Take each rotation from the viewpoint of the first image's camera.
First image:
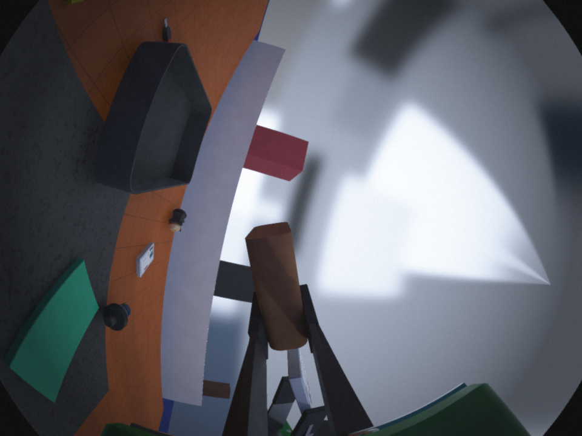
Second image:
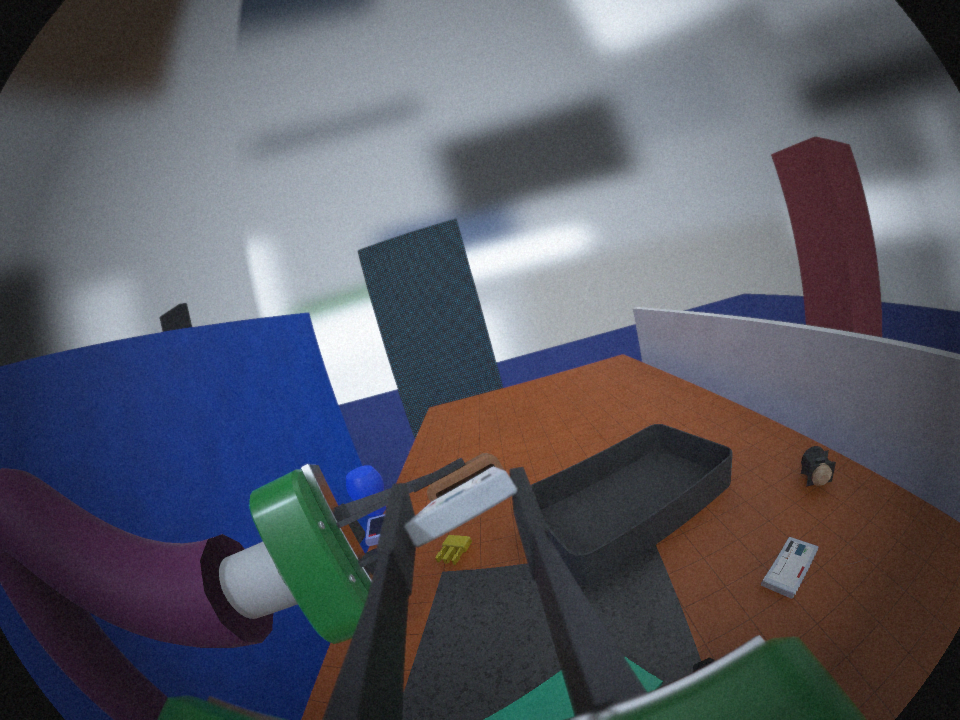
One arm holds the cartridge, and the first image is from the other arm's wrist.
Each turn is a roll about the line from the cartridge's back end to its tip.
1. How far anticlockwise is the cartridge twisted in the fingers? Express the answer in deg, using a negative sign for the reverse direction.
-22
